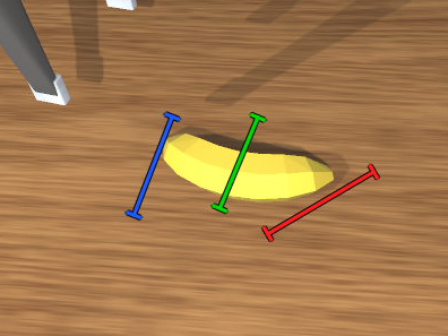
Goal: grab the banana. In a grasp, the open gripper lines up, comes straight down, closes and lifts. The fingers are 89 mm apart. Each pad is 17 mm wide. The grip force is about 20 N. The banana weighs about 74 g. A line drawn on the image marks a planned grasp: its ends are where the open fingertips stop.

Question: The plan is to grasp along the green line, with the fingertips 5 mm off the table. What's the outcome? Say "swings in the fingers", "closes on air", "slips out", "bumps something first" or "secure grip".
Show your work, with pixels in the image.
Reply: Open fingertips: (219, 208) and (257, 117)
Way in: clear.
The fingers overlap it by 26 mm from their tips.
Width at the pads: 36 mm
Once gripped, the pads press on it head-on.
Weight: about 74 g
Center of mass: (238, 170), 6 mm horizontally from the middle of where it's gripped
The pads can hold that.
Answer: secure grip
